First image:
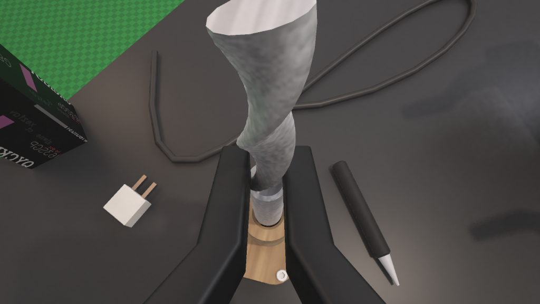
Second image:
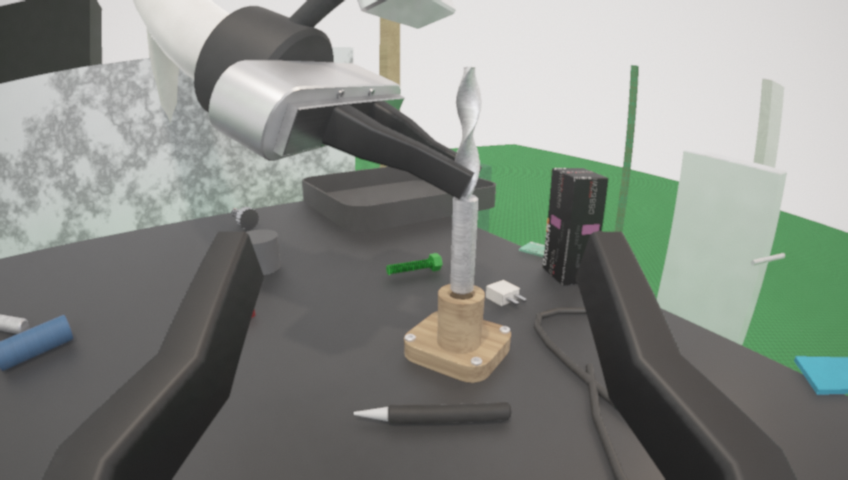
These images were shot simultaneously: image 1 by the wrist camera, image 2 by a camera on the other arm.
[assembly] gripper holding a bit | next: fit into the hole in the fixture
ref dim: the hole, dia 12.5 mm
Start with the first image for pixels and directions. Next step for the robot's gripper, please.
It's lined up and straight, so slide it straight in.
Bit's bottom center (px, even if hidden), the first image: [268, 212]
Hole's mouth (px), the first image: [268, 212]
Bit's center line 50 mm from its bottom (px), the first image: [267, 180]
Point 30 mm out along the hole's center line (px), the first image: [267, 197]
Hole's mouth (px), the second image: [461, 293]
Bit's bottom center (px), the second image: [461, 290]
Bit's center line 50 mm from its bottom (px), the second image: [465, 197]
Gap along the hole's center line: 0.002 m
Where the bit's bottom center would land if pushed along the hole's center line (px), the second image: [461, 293]
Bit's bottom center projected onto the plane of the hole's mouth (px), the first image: [268, 212]
